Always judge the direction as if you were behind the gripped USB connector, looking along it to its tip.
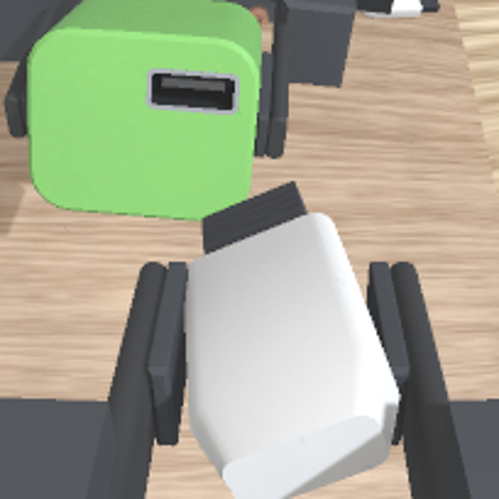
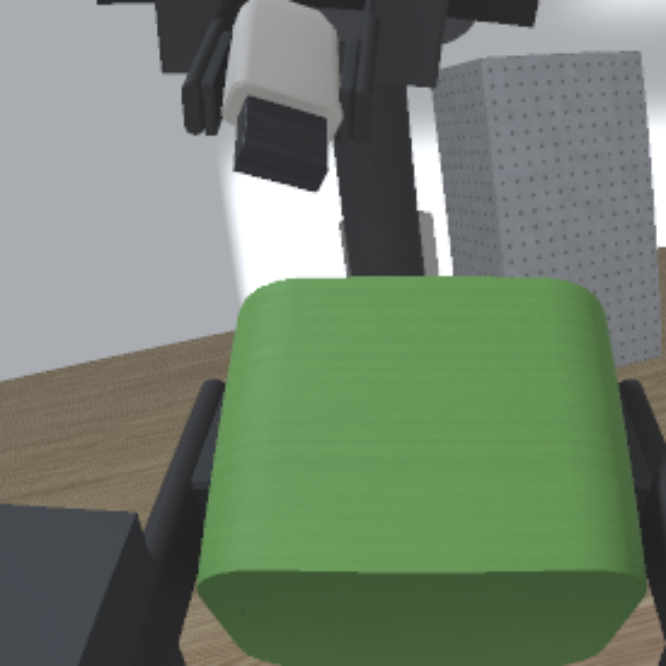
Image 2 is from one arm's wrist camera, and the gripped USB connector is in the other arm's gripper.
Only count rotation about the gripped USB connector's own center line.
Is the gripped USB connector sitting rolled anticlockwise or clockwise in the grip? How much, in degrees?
Anticlockwise, 21 degrees
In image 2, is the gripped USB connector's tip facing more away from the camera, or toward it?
Toward
